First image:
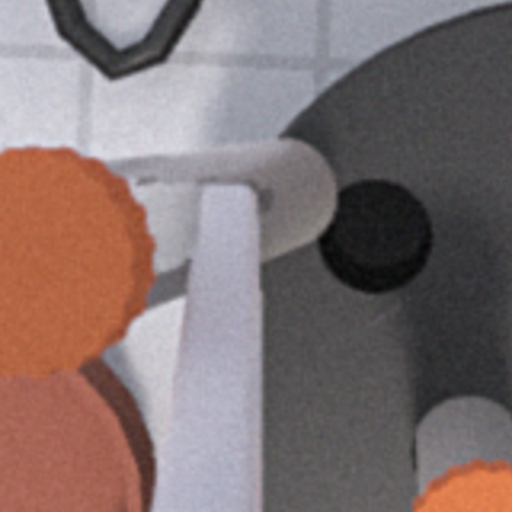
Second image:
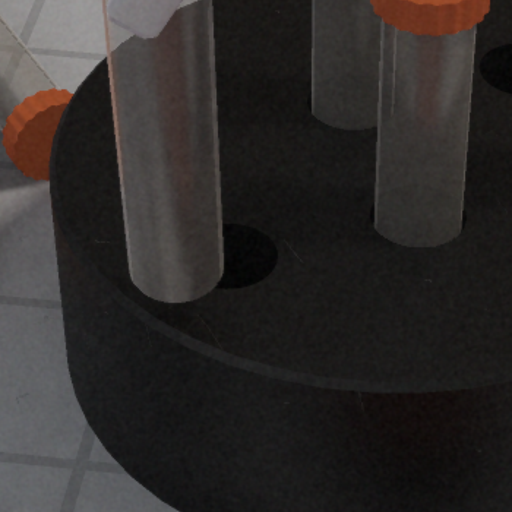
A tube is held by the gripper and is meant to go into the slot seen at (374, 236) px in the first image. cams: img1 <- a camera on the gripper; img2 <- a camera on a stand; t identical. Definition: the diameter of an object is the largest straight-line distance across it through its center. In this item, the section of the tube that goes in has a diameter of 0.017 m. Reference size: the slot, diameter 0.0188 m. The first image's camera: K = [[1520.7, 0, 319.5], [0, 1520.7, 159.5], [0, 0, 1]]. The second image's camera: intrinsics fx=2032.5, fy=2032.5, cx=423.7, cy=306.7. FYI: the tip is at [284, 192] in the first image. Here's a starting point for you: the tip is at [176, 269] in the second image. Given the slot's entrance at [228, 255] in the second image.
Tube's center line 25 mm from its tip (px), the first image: [242, 204]
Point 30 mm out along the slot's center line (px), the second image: [224, 129]
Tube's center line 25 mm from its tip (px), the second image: [170, 176]
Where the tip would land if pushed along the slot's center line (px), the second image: [178, 303]
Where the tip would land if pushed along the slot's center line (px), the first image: [288, 190]
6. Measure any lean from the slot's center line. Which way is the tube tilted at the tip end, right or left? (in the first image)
Right
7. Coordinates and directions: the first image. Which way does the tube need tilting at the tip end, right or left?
Left
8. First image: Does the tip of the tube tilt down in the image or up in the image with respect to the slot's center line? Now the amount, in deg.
1 degree up
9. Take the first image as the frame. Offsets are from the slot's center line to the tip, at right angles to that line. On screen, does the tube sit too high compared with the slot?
Yes
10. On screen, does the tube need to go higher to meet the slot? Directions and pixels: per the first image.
No
